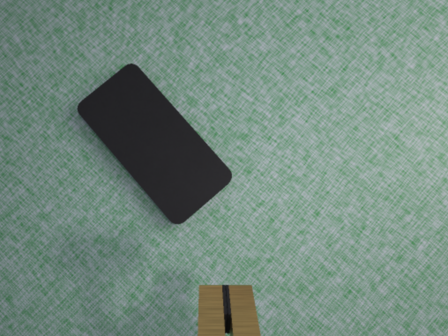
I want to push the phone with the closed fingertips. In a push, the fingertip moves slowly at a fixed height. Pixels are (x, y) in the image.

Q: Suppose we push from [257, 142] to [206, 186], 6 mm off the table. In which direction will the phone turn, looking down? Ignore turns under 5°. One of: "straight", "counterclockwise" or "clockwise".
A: clockwise
